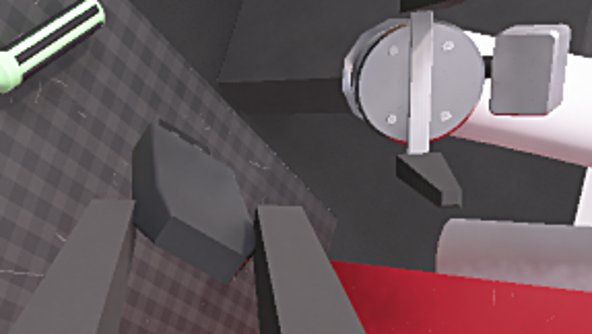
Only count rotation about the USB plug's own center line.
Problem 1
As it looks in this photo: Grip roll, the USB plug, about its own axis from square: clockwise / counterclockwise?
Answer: clockwise
